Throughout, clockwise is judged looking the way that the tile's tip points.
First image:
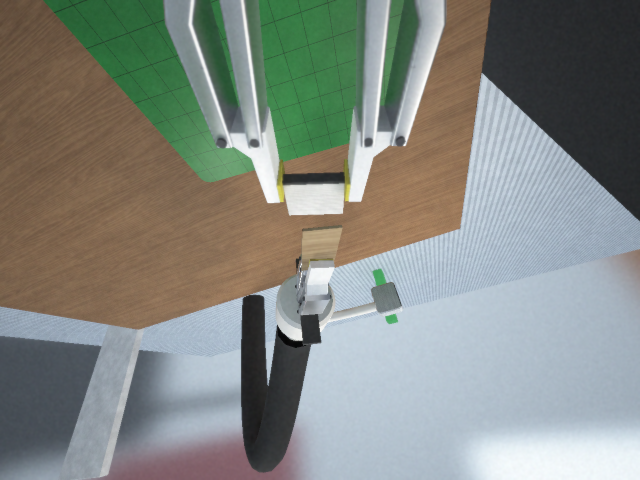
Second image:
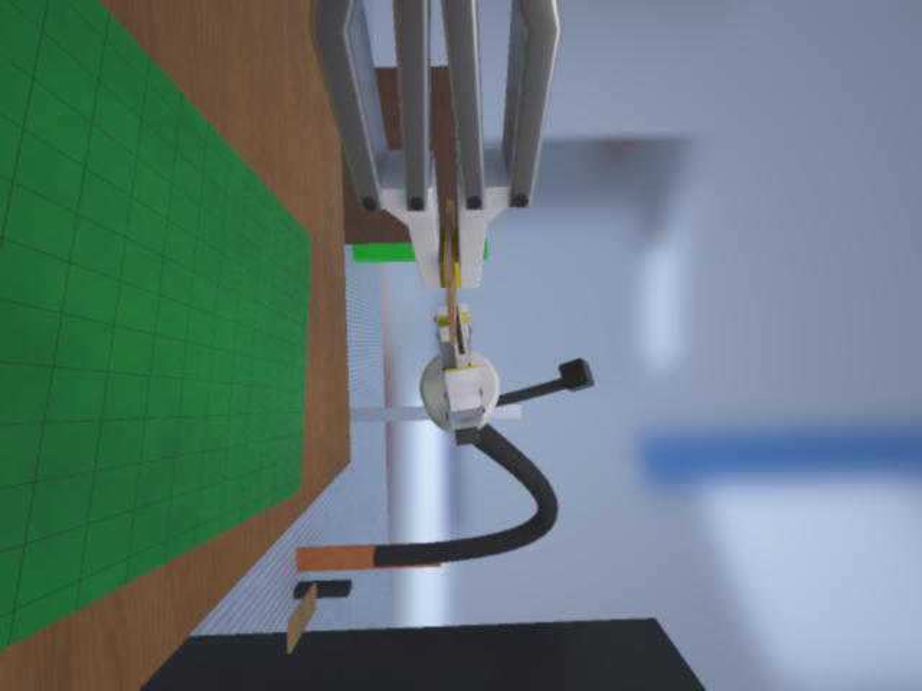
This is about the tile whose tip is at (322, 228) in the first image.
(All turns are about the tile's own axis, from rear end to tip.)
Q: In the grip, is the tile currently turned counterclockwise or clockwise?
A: Clockwise

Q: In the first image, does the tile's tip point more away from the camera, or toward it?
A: Toward
